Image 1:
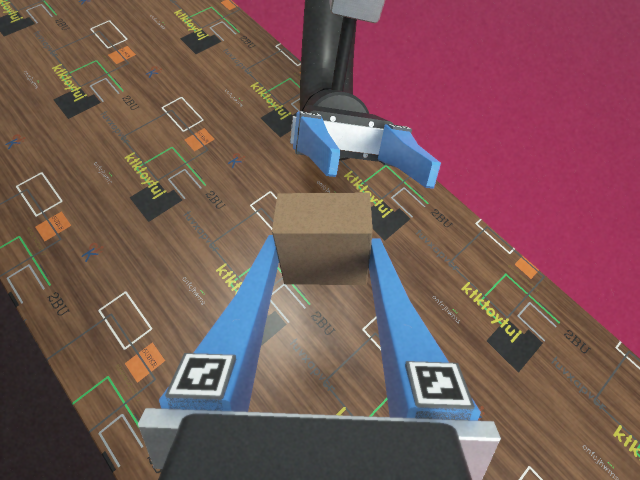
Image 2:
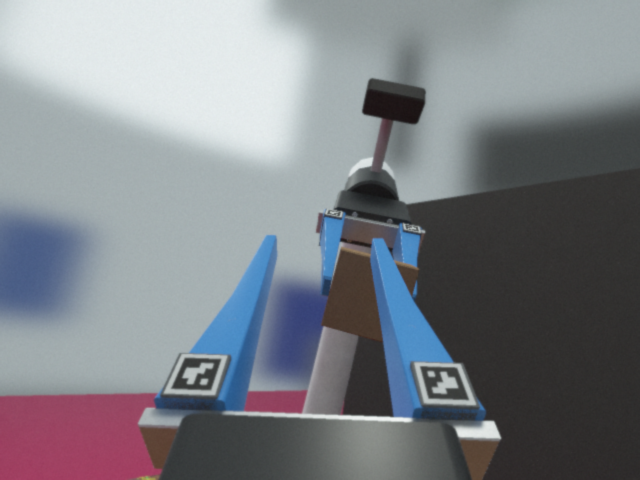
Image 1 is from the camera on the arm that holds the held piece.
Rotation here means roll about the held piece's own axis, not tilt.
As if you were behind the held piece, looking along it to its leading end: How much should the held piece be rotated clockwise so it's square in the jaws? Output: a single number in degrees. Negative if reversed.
3.2
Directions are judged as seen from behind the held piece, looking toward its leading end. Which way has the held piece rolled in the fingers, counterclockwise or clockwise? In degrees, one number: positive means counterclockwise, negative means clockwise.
3.2
